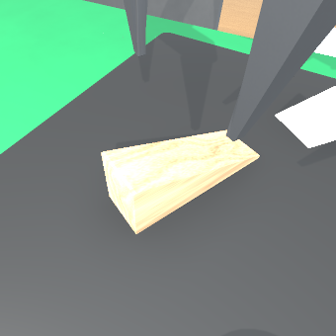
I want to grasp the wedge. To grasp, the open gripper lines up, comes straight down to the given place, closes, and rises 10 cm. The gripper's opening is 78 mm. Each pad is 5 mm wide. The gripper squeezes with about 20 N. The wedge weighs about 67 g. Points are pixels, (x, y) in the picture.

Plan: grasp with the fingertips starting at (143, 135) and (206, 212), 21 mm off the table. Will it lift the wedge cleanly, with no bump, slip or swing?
Yes.
